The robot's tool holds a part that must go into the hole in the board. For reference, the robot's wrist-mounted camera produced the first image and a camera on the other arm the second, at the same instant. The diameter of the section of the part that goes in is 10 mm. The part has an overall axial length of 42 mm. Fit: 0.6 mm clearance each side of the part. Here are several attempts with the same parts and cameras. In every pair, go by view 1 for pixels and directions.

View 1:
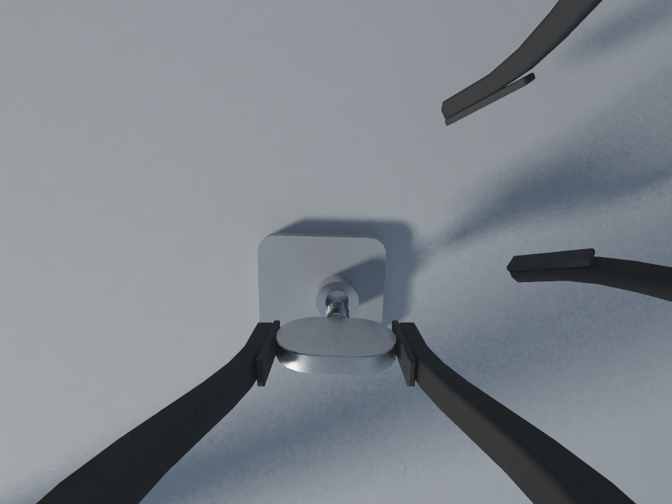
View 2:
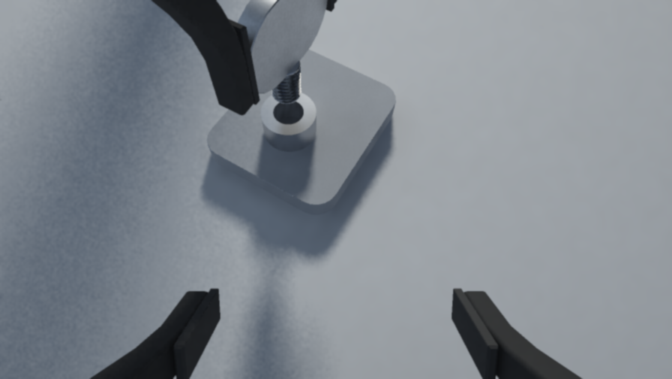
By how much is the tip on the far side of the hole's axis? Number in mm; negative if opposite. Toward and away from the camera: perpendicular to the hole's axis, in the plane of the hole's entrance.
0.0

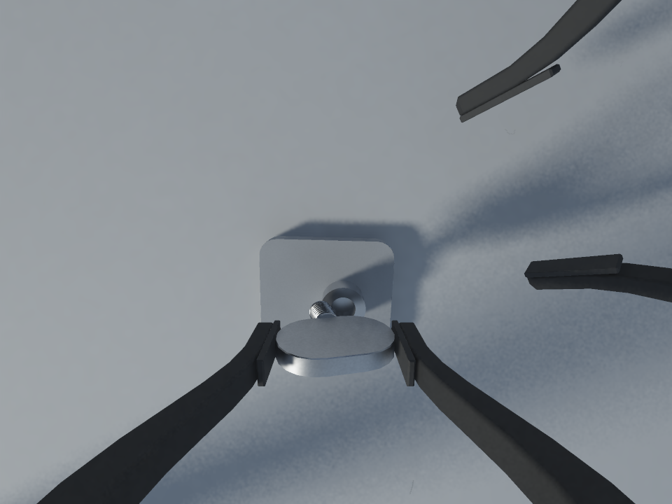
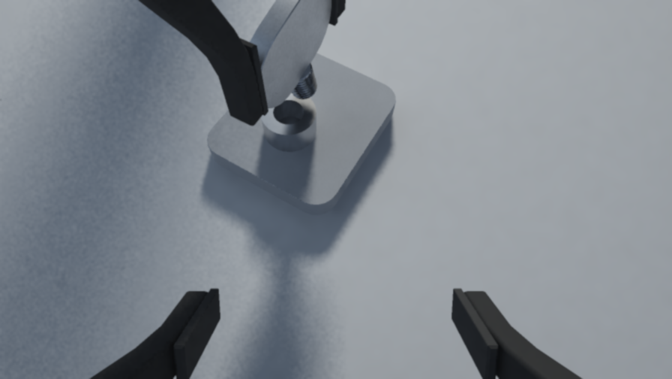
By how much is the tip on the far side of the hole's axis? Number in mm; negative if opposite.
-0.2

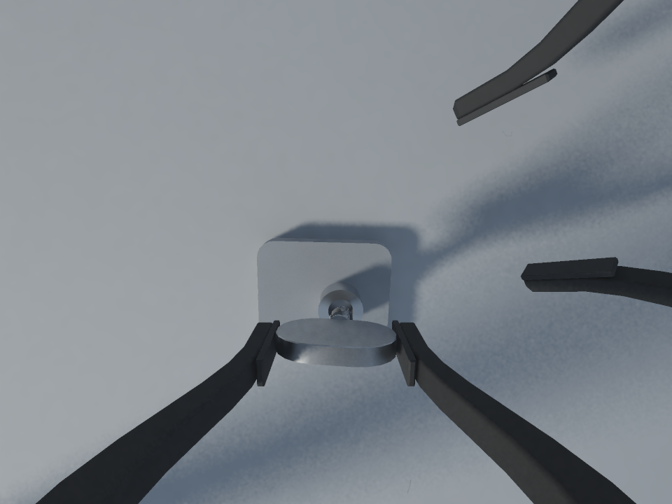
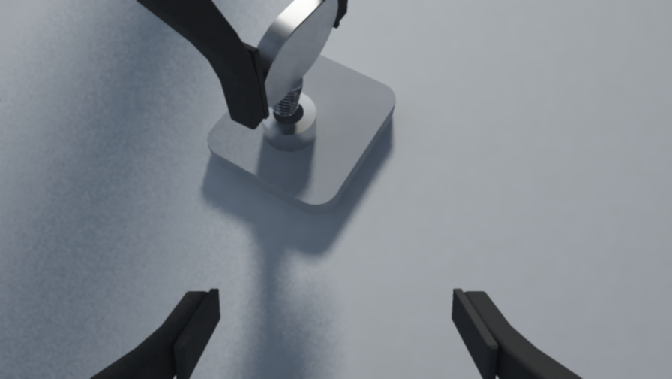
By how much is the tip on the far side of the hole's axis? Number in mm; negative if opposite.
1.4
